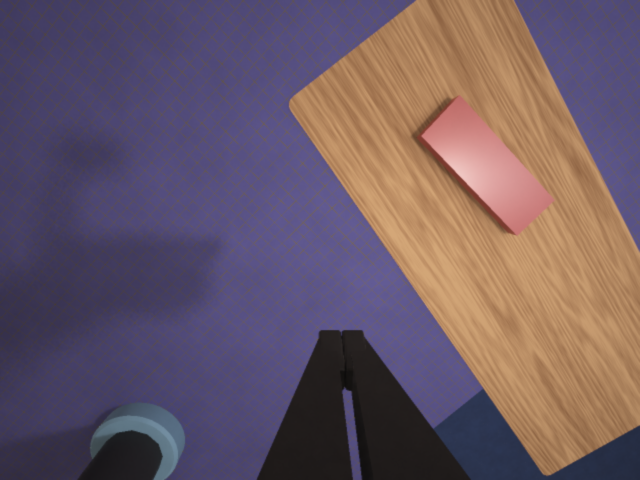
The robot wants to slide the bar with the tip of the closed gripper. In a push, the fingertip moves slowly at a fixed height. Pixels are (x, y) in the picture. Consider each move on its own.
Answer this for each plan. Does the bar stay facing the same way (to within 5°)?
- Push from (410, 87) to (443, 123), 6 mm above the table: Yes.
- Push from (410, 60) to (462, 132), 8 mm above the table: Yes.
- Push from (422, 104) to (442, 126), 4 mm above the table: Yes.
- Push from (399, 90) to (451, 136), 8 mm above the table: Yes.
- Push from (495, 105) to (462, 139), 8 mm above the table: No.
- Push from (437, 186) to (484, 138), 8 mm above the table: No.
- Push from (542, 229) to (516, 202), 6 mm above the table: Yes.
